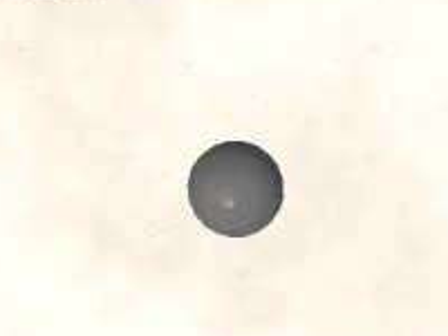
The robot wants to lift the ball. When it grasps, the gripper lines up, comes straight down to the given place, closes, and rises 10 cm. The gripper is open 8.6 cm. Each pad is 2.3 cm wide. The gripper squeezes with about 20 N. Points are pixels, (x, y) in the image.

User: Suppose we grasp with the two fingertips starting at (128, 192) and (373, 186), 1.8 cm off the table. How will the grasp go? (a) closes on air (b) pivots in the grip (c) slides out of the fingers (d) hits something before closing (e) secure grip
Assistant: e
